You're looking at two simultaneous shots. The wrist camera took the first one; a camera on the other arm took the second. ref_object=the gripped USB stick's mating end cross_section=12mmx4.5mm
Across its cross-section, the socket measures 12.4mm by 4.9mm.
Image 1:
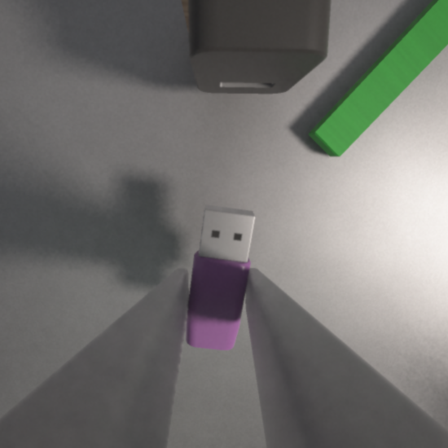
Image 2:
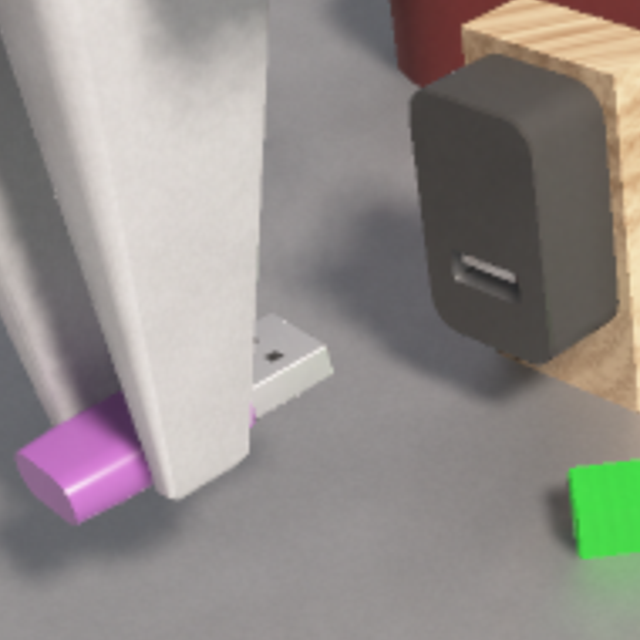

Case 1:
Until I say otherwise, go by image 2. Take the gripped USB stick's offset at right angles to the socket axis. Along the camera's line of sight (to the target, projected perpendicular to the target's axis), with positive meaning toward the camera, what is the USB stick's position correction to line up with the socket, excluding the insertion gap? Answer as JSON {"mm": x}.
{"mm": 1}
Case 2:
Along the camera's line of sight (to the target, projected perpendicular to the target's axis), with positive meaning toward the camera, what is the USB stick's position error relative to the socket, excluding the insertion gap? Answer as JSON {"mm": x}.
{"mm": -1}
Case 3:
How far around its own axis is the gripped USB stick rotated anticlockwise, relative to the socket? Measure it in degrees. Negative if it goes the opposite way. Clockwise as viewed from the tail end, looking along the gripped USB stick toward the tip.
0.5
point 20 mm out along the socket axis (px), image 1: (245, 173)
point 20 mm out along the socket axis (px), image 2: (376, 342)
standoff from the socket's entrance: 28 mm
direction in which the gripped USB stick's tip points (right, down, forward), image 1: [0.14, -0.95, -0.28]
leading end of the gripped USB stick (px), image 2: (303, 342)
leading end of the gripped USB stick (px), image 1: (229, 209)
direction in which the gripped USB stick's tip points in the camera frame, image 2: [0.71, -0.46, 0.53]
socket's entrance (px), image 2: (485, 277)
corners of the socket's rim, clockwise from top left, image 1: (220, 82), (275, 83), (272, 87), (219, 86)
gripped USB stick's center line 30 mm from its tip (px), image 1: (213, 318)
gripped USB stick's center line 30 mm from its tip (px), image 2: (96, 459)
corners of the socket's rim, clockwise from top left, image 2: (450, 248), (518, 274), (521, 306), (454, 279)
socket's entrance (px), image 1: (247, 85)
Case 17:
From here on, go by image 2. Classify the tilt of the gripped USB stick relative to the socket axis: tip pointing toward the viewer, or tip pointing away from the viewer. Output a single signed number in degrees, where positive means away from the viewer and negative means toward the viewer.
-9.0
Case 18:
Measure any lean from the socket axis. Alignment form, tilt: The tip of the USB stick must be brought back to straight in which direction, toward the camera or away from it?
The tip must be brought back 9.0° away from the camera.
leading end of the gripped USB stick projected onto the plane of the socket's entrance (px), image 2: (463, 249)
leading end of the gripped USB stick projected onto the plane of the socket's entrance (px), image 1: (231, 82)
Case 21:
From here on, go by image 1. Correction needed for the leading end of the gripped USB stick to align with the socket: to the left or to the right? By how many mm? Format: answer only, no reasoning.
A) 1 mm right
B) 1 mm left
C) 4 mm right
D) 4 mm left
C
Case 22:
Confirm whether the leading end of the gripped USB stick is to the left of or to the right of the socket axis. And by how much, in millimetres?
left, 4 mm
